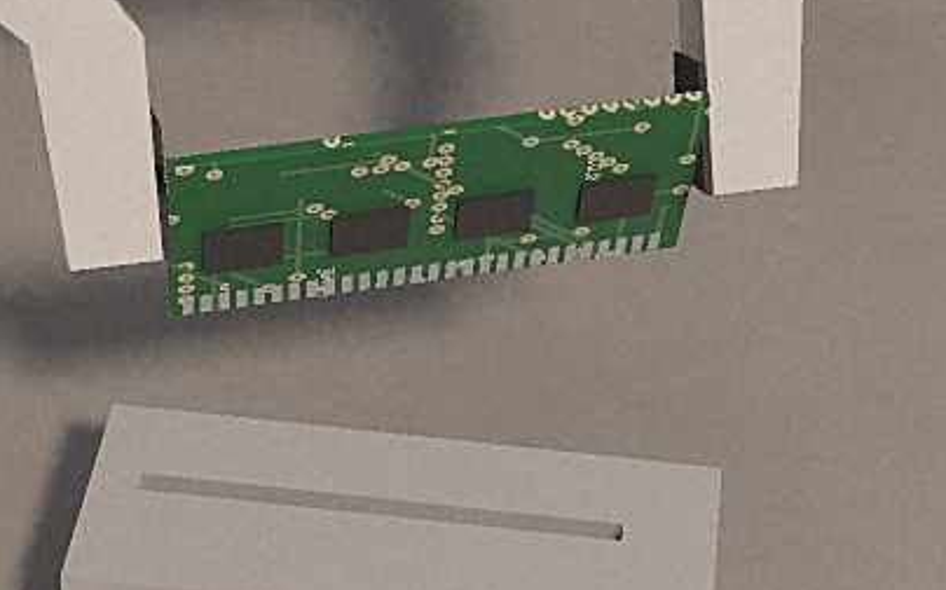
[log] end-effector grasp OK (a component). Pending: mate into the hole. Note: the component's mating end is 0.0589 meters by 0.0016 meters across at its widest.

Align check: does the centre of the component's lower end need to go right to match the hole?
No
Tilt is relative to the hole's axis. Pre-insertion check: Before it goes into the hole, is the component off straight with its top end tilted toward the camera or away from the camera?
Its top end is tilted 16° toward the camera.
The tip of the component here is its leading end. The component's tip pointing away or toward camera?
away
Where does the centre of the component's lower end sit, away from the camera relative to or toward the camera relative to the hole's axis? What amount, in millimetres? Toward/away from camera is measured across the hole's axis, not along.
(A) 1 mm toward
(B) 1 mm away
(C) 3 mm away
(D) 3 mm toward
A
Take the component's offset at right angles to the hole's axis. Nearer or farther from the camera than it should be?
nearer
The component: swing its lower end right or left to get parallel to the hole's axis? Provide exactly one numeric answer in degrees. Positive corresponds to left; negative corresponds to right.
-2
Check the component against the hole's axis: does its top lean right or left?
Right
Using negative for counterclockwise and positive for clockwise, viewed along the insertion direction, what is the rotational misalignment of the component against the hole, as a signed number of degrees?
-19°
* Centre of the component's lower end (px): [426, 276]
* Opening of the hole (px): [380, 506]
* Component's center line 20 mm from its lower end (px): [437, 181]
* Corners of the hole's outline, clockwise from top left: [141, 472], [623, 524], [621, 540], [136, 489]
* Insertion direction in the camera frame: [-0.07, 0.80, 0.60]
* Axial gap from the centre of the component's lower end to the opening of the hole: 40 mm
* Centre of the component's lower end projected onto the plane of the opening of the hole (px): [417, 514]
